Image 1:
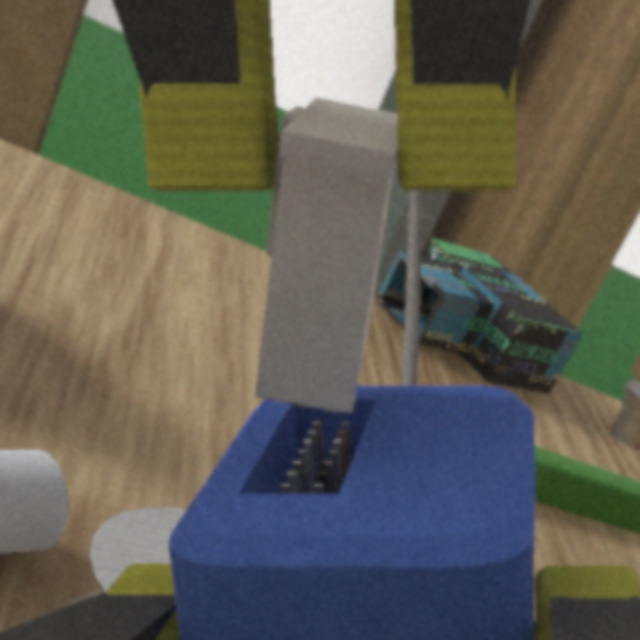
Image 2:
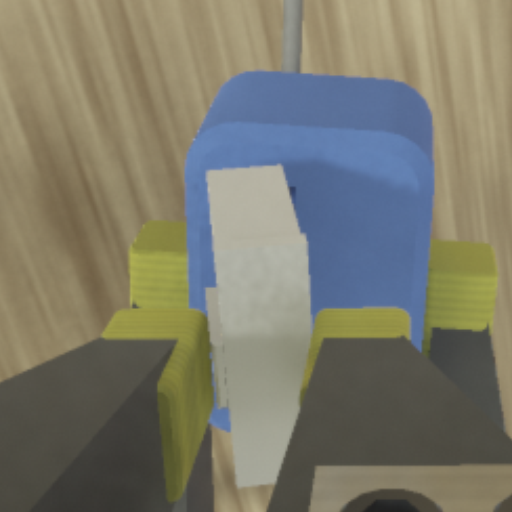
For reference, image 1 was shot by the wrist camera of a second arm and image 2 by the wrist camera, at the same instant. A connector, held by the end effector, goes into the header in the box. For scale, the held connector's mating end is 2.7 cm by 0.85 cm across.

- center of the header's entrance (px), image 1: (314,442)
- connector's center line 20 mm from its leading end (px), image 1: (346,152)
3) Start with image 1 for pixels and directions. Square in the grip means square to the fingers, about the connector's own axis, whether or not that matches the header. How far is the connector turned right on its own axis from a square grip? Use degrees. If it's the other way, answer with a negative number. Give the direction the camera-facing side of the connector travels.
0
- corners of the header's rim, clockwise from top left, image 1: (293,399), (375,399), (339,494), (238,494)
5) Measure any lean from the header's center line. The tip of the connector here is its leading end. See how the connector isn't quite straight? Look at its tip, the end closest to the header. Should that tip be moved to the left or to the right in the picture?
Right
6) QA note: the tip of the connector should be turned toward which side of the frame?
Right
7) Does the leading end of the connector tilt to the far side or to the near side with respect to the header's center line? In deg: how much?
far side, 2 deg
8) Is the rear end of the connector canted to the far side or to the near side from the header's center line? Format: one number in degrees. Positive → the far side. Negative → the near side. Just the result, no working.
-2
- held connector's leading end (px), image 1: (316,363)
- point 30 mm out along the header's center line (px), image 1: (288,109)
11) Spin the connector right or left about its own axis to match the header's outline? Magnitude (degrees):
left, 4 deg
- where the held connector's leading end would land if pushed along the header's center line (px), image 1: (321,425)
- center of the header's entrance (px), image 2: (259,284)
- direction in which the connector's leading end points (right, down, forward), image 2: [-0.20, -0.48, 0.85]
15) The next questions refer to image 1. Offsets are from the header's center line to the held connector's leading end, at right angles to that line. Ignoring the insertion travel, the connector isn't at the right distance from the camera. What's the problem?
It's too far from the camera.
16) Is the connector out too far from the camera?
Yes
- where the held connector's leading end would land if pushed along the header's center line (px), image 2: (258,249)
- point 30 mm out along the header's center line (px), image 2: (223,417)
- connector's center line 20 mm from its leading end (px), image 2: (267,358)
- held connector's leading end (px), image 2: (252,272)
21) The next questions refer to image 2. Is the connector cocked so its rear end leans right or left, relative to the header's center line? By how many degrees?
right, 12 deg
